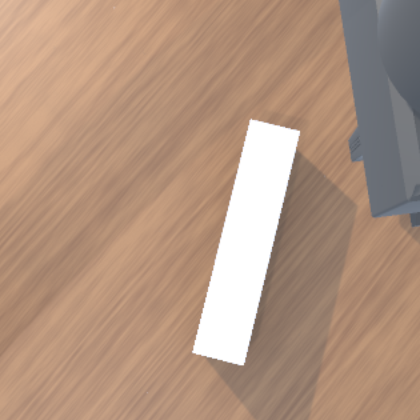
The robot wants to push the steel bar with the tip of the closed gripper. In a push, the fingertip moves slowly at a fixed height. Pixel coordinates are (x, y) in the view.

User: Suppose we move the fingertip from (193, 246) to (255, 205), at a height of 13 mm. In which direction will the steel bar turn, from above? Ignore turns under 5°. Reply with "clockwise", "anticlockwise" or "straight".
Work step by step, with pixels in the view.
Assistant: In the view, it goes mostly right.
The center of mass is at (246, 242).
The push's line passes above the center of mass.
Pushing right, above the center of mass, turns it clockwise.
Answer: clockwise
